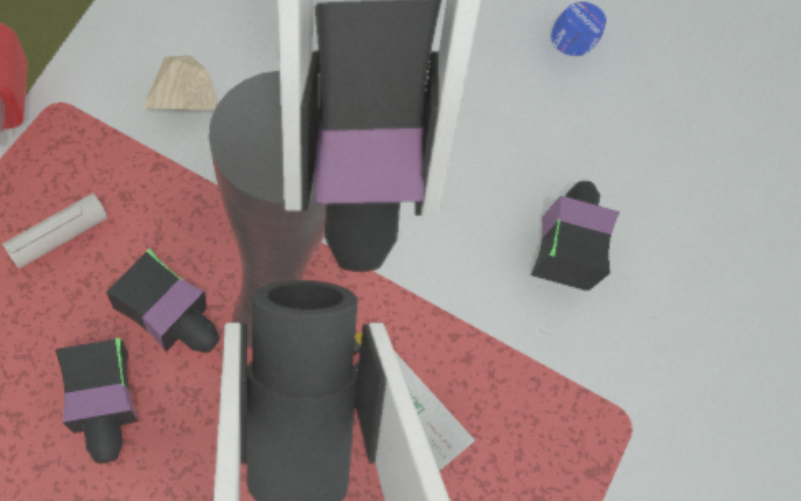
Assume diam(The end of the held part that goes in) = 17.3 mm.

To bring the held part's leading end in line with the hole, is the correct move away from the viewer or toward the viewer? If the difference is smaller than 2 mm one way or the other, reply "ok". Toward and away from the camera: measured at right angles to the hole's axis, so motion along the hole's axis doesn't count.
Toward
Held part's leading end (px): (359, 264)
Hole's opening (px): (305, 296)
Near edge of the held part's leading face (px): (360, 272)
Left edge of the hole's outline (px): (267, 294)
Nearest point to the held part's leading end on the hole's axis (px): (306, 274)
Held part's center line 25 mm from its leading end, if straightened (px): (368, 157)
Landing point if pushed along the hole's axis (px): (358, 285)
